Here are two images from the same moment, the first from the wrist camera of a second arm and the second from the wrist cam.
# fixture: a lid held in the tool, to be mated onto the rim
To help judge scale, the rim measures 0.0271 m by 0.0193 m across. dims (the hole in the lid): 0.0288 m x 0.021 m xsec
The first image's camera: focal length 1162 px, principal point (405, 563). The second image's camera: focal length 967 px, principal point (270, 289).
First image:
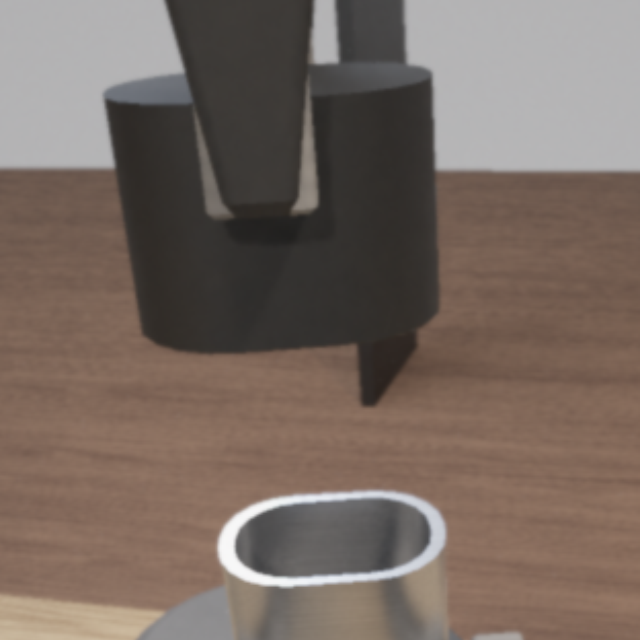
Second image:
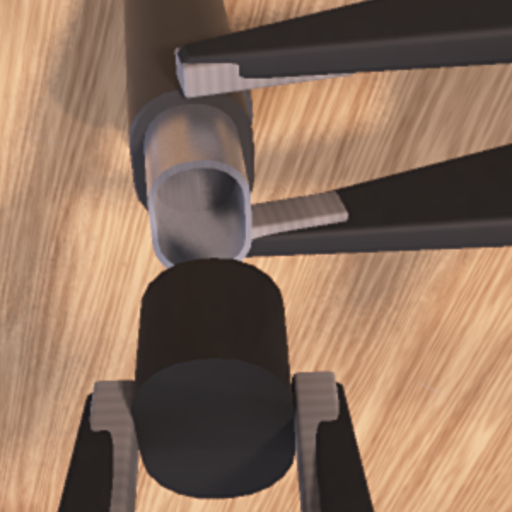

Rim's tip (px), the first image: (332, 535)
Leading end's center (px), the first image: (291, 313)
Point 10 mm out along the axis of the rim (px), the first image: (325, 463)
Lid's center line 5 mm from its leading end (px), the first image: (287, 267)
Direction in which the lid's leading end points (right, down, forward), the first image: [0.05, 0.87, 0.49]
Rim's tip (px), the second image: (201, 221)
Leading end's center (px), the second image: (215, 330)
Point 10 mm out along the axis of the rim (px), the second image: (205, 253)
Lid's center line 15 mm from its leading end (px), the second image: (215, 394)
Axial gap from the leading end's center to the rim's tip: 28.5 mm
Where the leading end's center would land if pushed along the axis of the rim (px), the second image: (202, 230)
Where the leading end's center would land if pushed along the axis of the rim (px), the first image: (314, 537)

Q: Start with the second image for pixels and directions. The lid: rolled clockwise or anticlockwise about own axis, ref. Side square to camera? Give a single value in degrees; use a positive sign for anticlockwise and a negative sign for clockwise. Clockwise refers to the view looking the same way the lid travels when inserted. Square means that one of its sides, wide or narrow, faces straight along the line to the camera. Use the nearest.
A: 4.8

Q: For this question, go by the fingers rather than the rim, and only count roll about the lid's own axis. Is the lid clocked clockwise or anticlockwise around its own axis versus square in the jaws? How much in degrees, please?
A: 2.3 degrees anticlockwise

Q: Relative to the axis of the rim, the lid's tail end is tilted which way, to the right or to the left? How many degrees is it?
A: 4.8 degrees left

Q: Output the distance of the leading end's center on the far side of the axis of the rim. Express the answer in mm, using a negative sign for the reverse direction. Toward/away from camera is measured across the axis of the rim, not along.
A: 2.2

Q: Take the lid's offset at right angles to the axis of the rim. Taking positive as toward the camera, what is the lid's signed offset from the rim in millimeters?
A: -2.2 mm

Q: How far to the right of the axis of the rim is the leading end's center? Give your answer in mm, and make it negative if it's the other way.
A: 0.0

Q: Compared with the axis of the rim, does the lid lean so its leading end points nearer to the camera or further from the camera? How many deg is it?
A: 0.3 degrees further

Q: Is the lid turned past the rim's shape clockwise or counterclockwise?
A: counterclockwise

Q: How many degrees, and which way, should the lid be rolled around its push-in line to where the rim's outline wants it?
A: 2.3° clockwise.

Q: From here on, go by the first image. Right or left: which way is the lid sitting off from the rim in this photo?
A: left

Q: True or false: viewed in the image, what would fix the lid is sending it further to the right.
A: True
